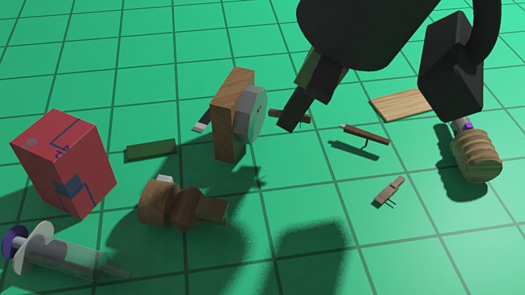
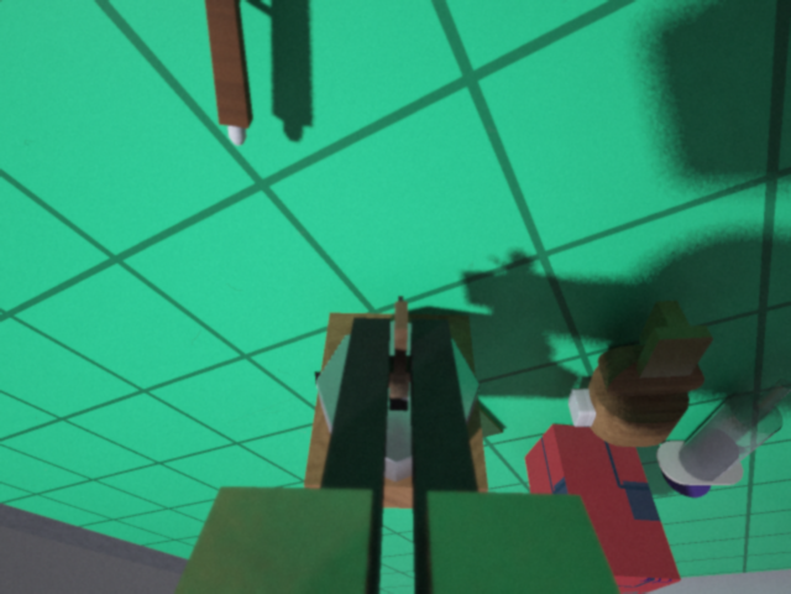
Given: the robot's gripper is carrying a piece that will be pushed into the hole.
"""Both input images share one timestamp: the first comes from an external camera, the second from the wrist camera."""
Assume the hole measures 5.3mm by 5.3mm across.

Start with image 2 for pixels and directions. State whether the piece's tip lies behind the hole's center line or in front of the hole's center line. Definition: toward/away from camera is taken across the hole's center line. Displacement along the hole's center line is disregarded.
in front

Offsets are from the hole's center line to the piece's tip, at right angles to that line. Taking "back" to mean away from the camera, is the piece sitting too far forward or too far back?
too far forward

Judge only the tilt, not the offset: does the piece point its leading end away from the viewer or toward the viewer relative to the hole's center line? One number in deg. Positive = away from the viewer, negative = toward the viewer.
5

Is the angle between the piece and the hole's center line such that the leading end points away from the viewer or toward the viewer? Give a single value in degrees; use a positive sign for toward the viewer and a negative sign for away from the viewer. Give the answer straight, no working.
-5

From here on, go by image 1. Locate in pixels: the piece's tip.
(268, 112)

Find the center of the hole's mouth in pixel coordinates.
(258, 110)

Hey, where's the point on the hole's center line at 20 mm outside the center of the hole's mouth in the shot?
(282, 116)

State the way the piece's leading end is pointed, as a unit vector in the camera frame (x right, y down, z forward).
[-0.94, -0.19, 0.29]

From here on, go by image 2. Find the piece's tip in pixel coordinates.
(399, 389)

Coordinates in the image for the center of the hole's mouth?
(398, 402)

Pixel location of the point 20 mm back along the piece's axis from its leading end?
(400, 349)

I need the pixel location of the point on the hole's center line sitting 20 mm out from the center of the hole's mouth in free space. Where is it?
(400, 360)

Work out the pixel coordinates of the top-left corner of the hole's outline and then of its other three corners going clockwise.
(389, 393), (408, 393), (408, 411), (388, 410)

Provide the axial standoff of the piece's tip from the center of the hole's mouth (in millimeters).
9

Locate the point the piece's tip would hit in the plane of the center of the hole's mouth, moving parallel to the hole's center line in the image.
(398, 406)

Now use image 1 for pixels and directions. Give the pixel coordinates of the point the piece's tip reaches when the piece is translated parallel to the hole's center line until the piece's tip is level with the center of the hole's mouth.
(258, 109)

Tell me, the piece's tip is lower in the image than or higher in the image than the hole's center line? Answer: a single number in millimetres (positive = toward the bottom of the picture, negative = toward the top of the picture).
-1
